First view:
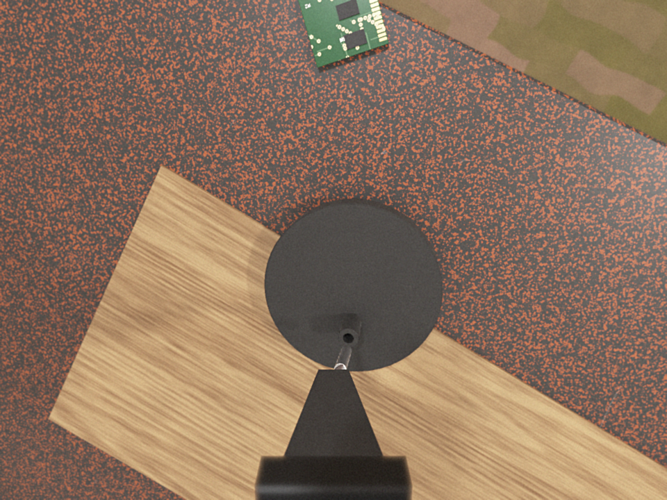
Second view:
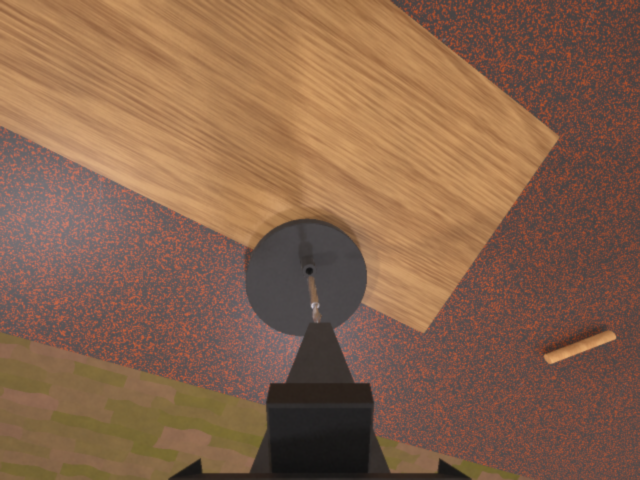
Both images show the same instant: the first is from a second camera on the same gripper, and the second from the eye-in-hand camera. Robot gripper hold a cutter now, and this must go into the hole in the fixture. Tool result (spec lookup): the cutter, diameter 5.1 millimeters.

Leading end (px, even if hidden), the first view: (346, 350)
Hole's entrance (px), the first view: (348, 338)
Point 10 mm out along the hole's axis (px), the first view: (346, 347)
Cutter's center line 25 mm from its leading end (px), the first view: (341, 366)
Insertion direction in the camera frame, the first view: [0.13, -0.27, 0.95]
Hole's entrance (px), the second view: (309, 271)
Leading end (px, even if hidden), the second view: (310, 279)
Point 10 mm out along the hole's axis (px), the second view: (311, 276)
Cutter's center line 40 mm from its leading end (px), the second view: (317, 319)
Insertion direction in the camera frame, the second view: [-0.13, -0.27, 0.95]
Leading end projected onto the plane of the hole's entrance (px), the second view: (308, 271)
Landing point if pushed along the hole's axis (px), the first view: (349, 337)
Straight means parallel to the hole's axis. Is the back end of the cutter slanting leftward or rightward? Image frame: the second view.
It slants leftward.
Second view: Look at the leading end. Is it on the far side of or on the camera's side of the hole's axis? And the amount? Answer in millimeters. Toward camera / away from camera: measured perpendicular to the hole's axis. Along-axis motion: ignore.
0 mm
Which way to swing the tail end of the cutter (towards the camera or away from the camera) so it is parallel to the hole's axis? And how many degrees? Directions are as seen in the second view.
Towards, 11°
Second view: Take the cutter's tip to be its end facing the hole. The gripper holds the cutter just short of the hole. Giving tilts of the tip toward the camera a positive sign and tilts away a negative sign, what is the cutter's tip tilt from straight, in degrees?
+11°
